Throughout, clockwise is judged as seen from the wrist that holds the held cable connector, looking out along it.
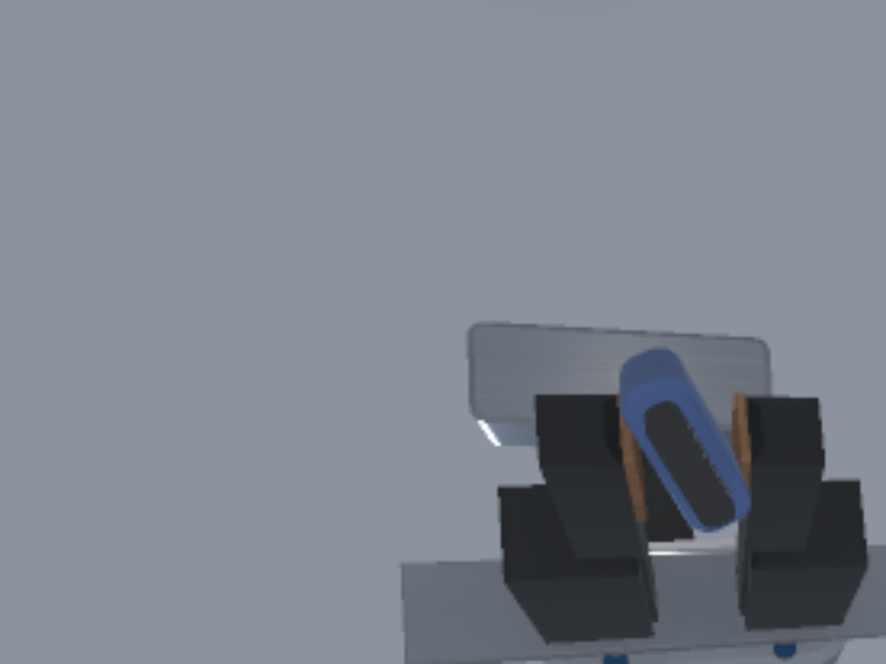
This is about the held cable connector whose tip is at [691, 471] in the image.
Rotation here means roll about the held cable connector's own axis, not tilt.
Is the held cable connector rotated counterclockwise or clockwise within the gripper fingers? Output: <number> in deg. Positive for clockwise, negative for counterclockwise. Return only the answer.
25
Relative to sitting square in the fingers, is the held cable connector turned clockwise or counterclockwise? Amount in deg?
25 degrees clockwise
